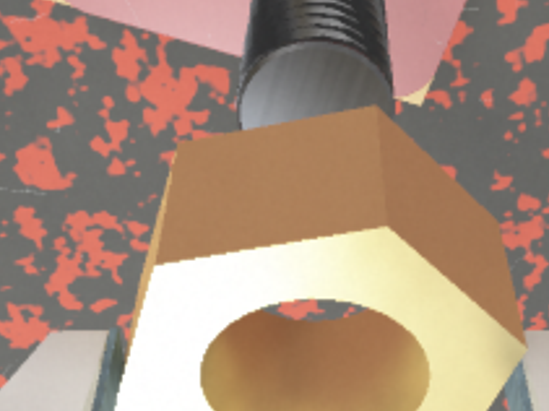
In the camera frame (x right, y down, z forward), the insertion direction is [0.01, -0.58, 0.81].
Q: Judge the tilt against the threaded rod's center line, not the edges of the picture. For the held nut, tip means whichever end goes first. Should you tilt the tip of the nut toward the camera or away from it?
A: away

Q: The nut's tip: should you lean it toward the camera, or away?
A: away

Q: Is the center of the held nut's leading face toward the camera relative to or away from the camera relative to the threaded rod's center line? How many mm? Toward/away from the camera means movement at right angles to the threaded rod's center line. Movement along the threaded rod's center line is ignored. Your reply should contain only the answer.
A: away, 2.0 mm

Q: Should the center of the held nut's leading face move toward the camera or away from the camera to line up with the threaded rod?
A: toward
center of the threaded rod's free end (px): [315, 116]
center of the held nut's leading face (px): [314, 251]
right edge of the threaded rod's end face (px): [390, 117]
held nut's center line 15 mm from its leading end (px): [314, 342]
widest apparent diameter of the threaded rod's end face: 150 px
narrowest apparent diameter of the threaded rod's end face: 130 px
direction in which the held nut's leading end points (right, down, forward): [0.00, -0.63, 0.77]
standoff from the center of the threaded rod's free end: 29.1 mm
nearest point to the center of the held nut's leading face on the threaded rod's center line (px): [312, 238]
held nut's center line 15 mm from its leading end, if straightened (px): [312, 336]
